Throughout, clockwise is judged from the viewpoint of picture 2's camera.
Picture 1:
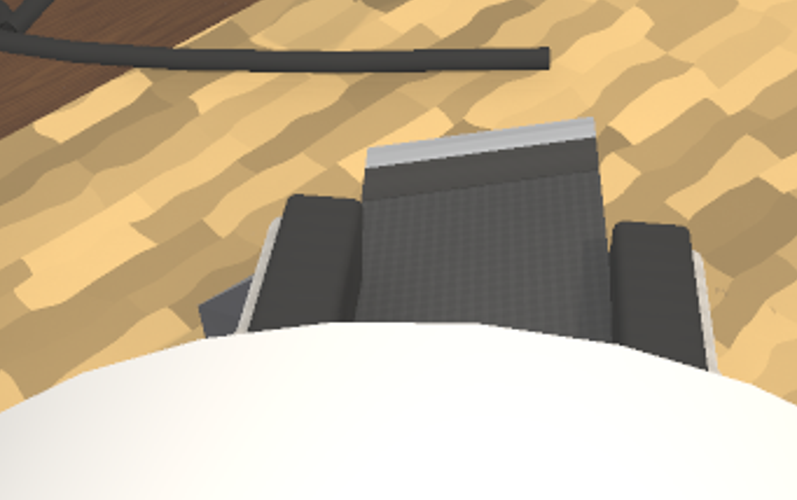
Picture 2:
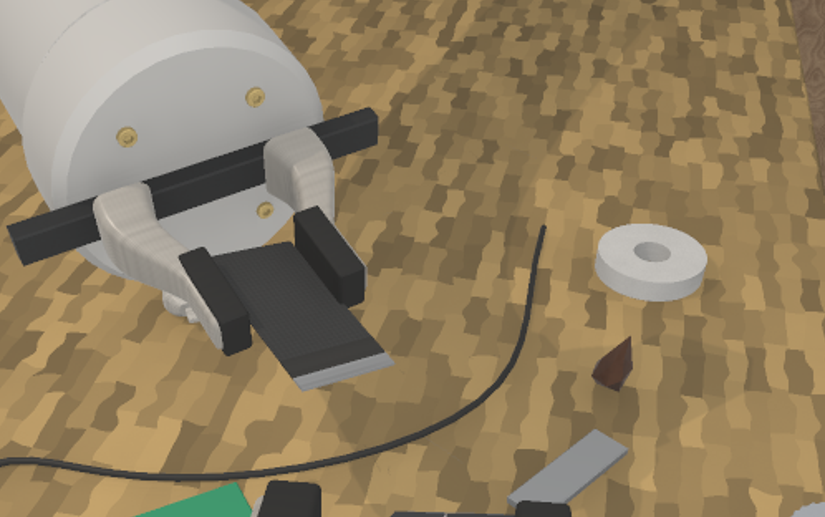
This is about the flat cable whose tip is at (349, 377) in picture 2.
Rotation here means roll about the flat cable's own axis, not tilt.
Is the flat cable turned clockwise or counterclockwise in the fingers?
clockwise
